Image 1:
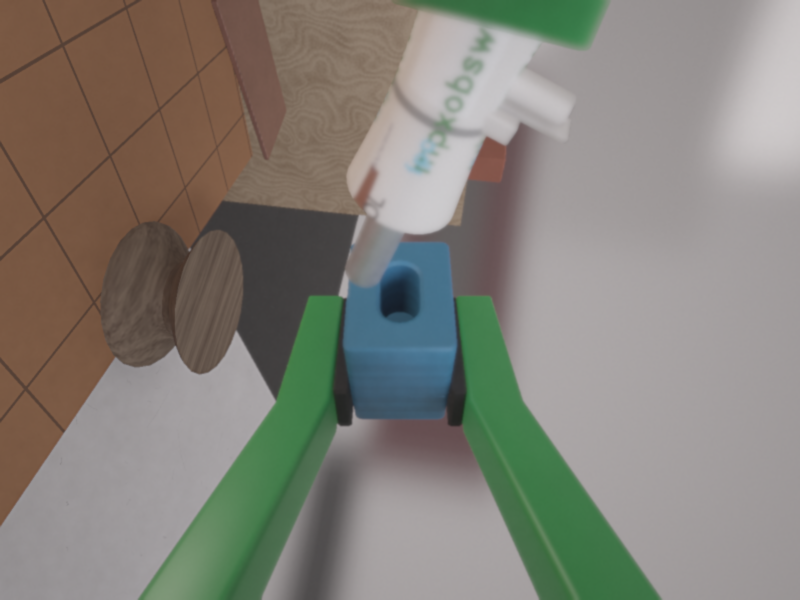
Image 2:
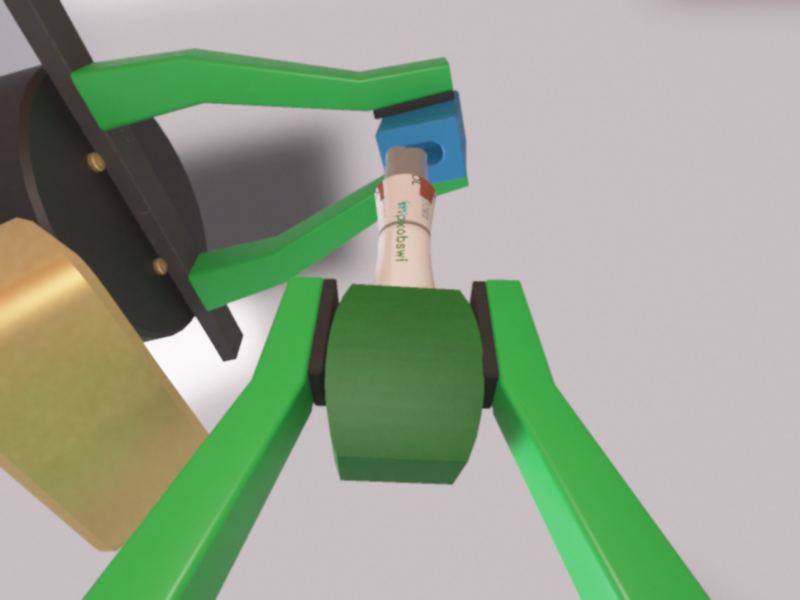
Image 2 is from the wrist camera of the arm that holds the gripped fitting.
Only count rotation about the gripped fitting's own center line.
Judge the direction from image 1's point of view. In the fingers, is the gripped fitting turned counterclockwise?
no
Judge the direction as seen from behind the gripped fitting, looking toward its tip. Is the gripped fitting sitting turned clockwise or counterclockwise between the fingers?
clockwise
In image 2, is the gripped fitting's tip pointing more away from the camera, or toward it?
away
